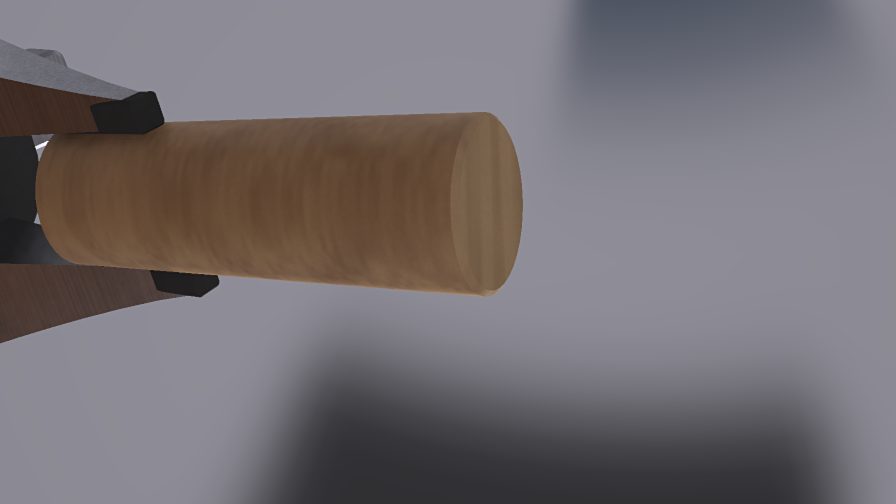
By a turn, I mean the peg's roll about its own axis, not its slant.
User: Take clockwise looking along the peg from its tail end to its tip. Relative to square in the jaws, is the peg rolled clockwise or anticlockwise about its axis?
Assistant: anticlockwise
